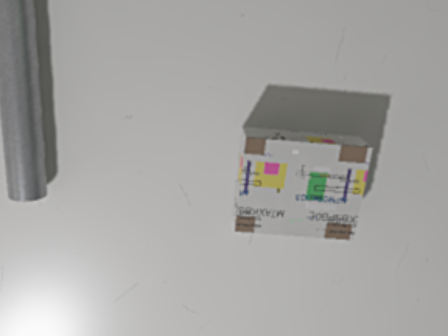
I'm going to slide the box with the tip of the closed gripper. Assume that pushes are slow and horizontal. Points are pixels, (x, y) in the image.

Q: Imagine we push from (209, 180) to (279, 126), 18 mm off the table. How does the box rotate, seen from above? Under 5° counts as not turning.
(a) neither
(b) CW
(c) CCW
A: b
